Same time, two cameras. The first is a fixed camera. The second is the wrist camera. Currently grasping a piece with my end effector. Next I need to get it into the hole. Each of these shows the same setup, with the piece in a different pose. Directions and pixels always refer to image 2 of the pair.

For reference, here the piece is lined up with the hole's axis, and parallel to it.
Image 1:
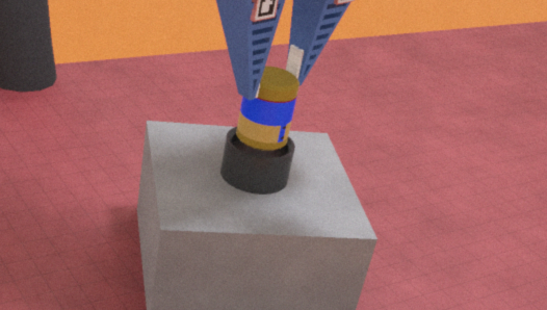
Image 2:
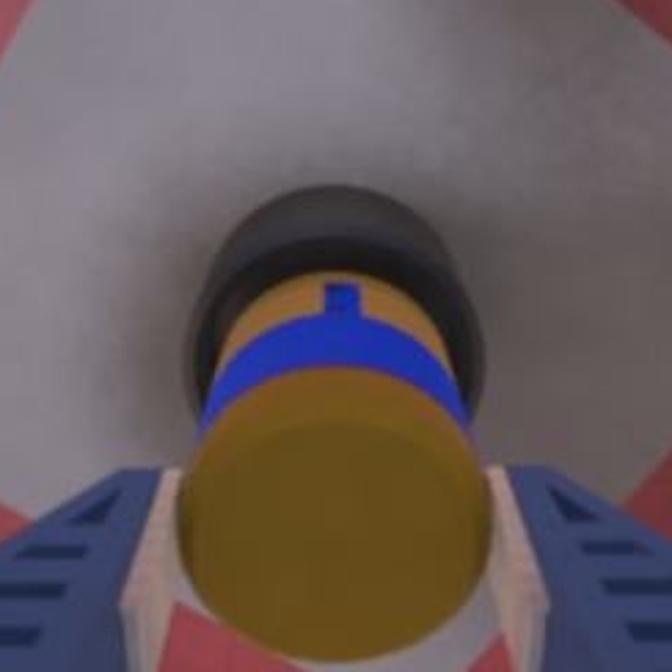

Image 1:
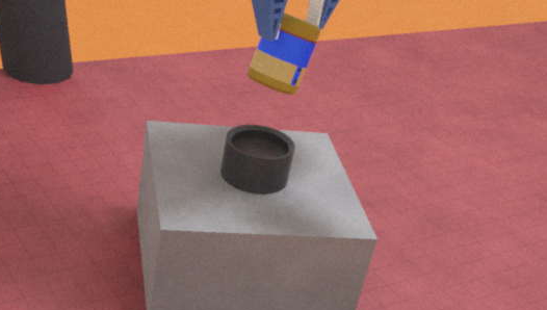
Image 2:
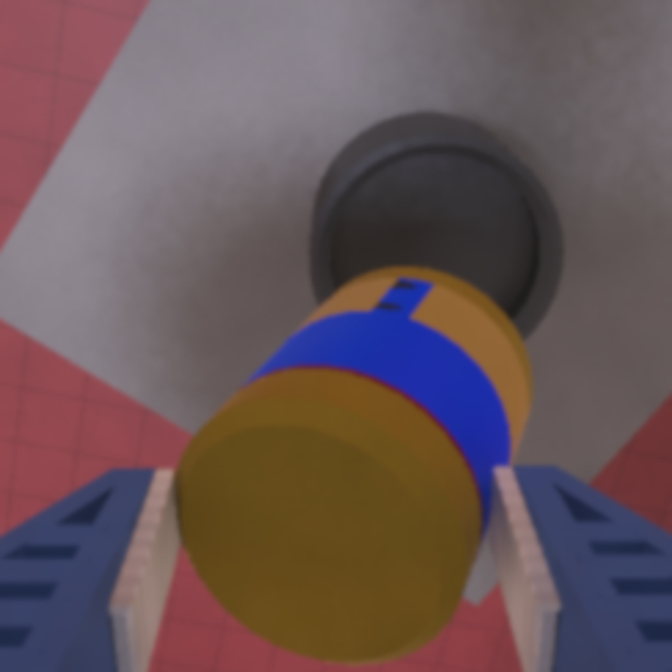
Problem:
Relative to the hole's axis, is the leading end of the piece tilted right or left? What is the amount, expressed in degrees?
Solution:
20.3 degrees right

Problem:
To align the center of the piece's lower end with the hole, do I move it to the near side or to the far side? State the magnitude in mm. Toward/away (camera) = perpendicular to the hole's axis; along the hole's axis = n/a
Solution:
4 mm to the near side
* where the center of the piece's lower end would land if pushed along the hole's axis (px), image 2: (402, 293)
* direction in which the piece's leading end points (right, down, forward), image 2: [0.34, -0.39, 0.86]

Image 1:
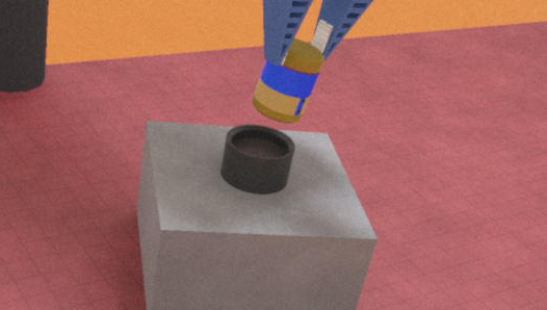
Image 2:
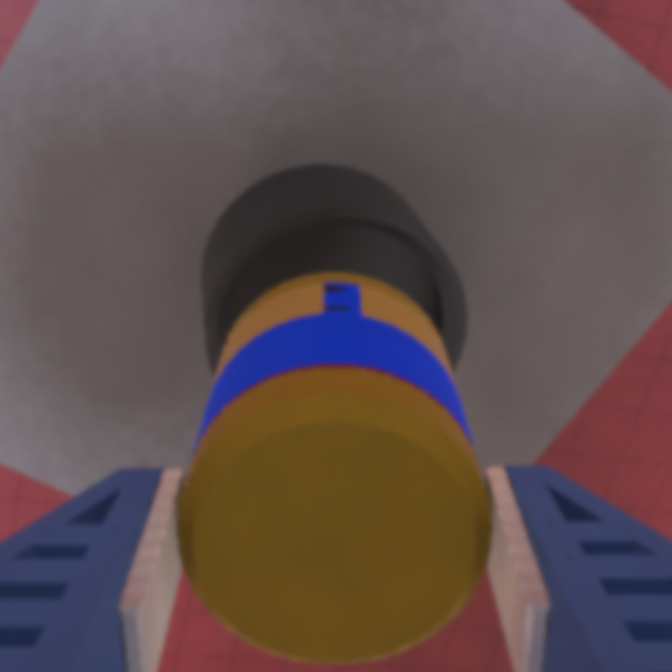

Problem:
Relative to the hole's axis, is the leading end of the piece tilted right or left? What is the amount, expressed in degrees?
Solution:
7.0 degrees right

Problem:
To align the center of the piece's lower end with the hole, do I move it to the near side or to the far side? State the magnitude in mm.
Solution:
5 mm to the far side

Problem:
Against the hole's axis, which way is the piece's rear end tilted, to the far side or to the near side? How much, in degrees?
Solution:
6.6 degrees to the near side
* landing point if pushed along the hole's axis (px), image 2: (313, 315)
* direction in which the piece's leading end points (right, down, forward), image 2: [-0.01, -0.37, 0.93]

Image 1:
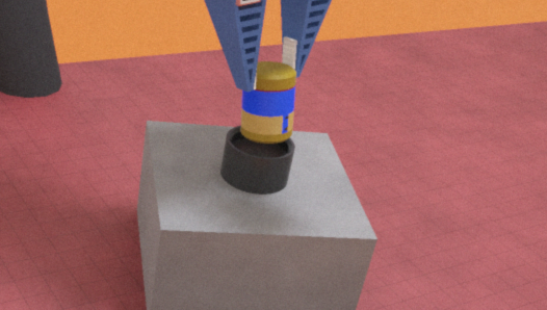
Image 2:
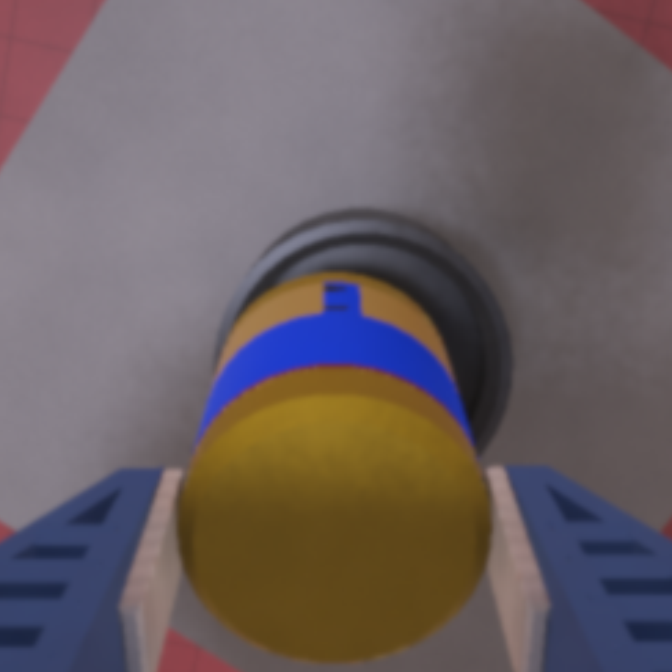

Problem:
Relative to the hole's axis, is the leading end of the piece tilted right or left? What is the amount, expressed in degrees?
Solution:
0.6 degrees left

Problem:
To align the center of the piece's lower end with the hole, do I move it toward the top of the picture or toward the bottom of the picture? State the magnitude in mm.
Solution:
0 mm

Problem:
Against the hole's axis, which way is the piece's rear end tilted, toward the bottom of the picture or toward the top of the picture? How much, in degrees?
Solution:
9.6 degrees down
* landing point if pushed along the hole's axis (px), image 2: (334, 371)
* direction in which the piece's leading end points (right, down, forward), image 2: [-0.01, -0.37, 0.93]

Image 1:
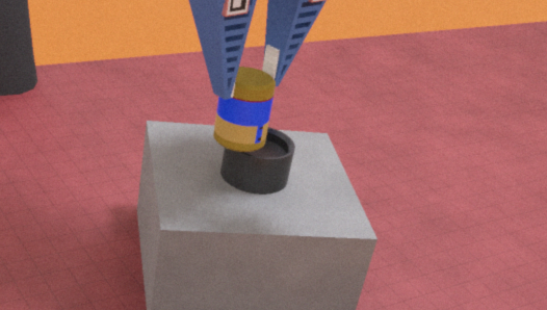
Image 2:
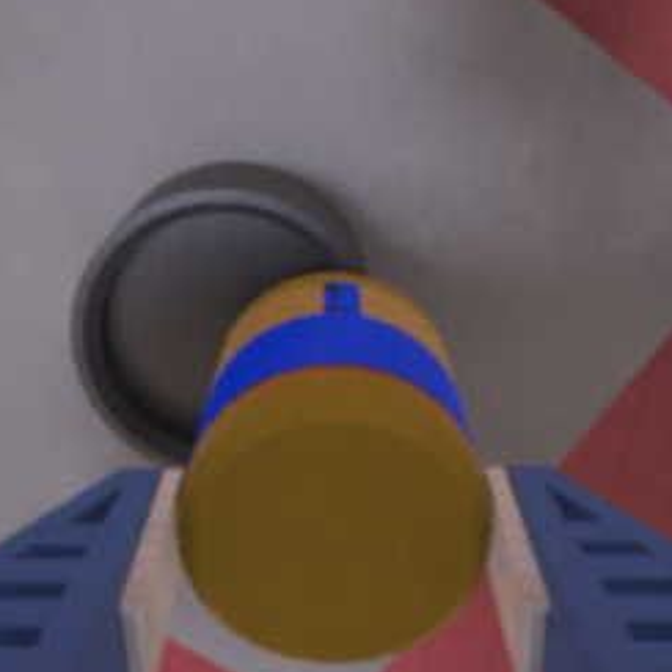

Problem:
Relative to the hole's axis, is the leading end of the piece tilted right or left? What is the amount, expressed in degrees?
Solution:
1.1 degrees right

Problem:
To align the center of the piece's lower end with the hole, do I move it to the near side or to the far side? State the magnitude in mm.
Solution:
3 mm to the near side

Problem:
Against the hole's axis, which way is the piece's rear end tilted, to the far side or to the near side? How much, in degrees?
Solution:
2.4 degrees to the far side
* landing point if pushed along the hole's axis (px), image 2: (333, 372)
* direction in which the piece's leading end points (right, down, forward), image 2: [-0.01, -0.37, 0.93]

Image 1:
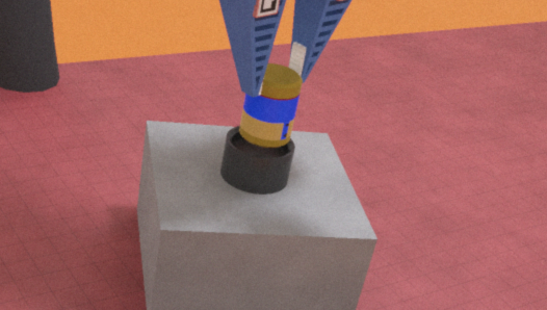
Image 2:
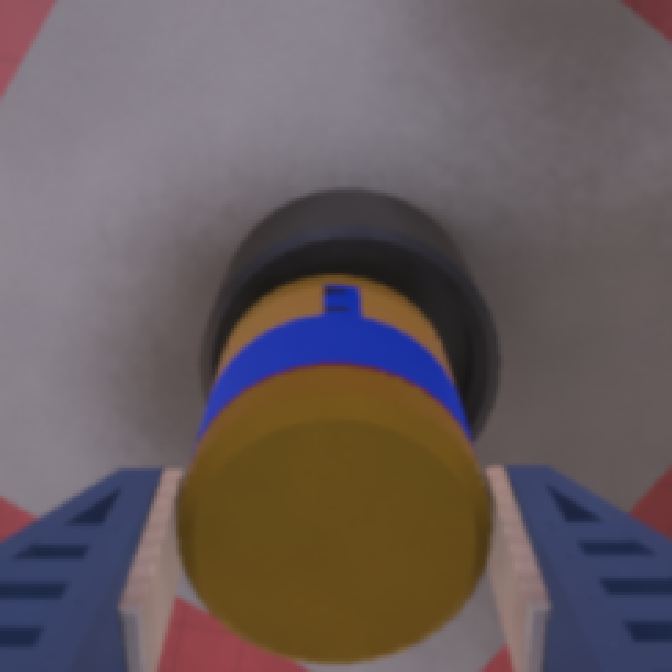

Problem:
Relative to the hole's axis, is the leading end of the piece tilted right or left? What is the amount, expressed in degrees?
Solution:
0.0 degrees

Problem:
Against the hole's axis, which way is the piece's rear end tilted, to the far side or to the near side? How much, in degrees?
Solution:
0.0 degrees
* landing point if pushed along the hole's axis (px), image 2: (334, 372)
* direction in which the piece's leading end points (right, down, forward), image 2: [-0.01, -0.36, 0.93]
